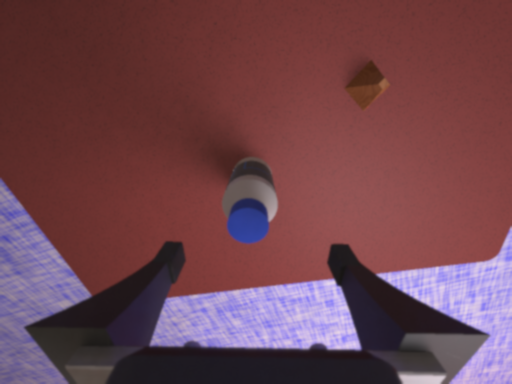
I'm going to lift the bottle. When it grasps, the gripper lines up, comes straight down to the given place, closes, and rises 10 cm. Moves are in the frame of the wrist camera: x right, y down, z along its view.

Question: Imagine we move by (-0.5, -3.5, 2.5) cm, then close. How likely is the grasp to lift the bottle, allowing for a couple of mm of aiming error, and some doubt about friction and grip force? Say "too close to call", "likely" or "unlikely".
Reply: unlikely

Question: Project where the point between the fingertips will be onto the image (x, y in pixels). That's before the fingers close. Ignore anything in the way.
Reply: (250, 192)

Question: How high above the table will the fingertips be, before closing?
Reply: 7.8 cm
